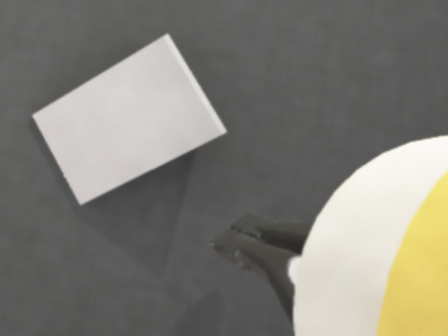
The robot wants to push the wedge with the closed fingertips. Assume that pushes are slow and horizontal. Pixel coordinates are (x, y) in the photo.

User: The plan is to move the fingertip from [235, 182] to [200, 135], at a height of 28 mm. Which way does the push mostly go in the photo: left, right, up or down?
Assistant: up

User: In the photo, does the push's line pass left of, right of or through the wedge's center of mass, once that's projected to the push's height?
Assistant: Right of it

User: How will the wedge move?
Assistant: It slides, and turns counterclockwise by about 10° (seen from above).
